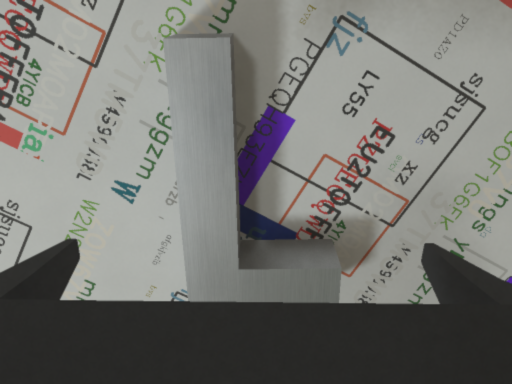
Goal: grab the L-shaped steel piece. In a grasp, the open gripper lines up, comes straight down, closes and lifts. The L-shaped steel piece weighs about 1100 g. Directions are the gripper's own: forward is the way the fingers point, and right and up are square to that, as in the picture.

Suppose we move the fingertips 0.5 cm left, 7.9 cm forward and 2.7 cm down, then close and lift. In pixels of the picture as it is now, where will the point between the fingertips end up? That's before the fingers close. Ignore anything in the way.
(241, 212)

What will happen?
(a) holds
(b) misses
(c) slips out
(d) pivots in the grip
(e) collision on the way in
a

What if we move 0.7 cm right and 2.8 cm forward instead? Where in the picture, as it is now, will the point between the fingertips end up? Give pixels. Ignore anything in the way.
(270, 209)
